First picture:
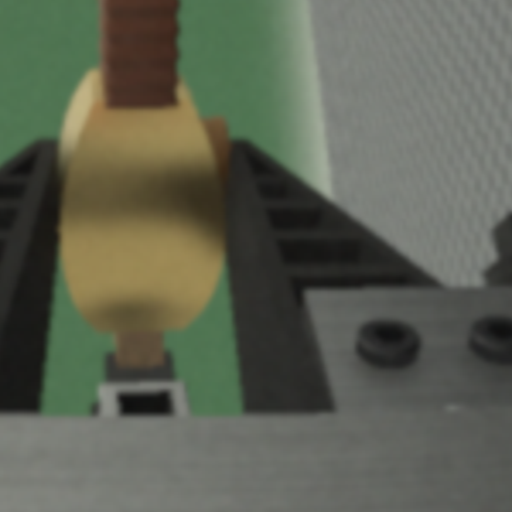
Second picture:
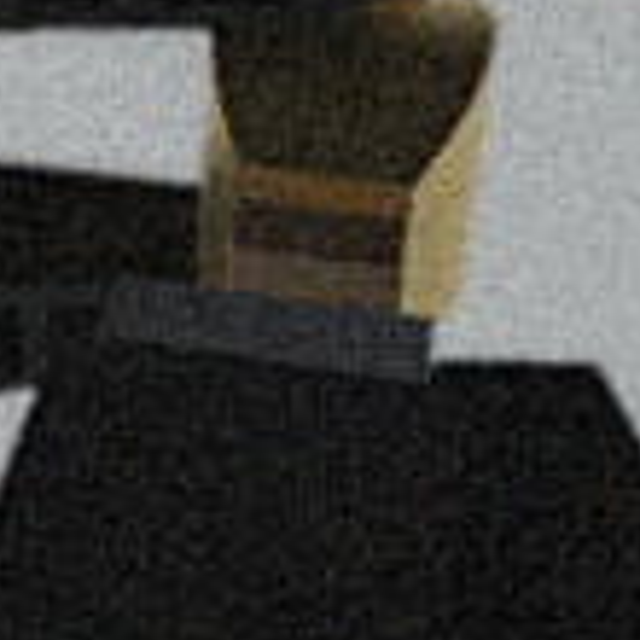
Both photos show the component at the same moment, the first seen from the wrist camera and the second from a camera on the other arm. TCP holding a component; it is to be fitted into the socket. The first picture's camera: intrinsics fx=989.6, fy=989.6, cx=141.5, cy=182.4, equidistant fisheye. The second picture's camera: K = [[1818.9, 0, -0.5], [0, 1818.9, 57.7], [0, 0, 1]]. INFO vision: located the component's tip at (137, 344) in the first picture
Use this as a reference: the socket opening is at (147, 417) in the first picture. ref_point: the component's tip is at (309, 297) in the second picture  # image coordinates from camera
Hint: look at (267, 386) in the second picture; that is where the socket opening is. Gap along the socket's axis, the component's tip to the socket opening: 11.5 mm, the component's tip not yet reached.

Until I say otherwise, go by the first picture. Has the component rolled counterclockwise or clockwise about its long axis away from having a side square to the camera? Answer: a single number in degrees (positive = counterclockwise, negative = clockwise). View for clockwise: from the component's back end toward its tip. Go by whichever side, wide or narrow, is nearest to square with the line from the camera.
+4.5

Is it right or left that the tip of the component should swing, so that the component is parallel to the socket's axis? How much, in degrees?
left, 0.3°

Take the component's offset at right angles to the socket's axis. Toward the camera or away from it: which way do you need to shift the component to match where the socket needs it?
Toward

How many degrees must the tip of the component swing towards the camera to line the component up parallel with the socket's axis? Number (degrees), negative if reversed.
-0.2

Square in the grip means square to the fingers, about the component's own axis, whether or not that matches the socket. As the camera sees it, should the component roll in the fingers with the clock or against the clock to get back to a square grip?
with the clock

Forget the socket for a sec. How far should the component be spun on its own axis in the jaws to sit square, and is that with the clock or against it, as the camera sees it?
4.8 degrees with the clock
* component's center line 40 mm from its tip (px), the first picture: (136, 55)
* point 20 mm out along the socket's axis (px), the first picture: (148, 295)
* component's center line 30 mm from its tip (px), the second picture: (352, 84)
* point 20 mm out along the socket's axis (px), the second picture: (305, 207)
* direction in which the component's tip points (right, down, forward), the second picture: [-0.26, 0.42, -0.87]
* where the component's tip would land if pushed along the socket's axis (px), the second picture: (288, 409)
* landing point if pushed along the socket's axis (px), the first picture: (137, 412)
